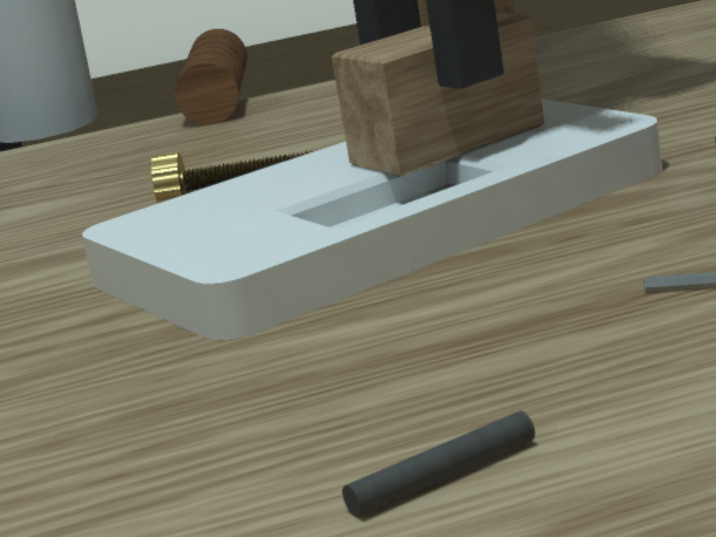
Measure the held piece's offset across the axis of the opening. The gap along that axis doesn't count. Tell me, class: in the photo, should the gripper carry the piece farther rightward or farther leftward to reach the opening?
It should carry it farther leftward.
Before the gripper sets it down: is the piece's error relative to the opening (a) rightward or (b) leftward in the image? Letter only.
a
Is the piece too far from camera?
Yes
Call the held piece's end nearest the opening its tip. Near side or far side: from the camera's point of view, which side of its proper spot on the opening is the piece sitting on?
Far side
